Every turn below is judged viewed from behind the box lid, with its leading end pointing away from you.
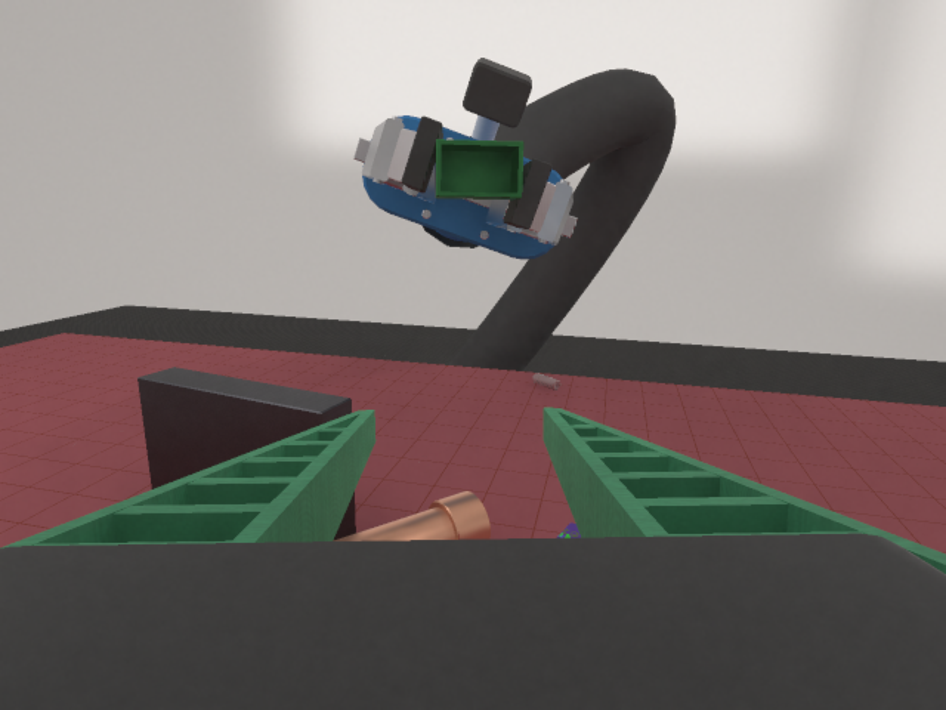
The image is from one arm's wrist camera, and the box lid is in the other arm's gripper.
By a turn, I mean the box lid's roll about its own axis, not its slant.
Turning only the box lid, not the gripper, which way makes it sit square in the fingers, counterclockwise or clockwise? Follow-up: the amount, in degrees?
18° counterclockwise
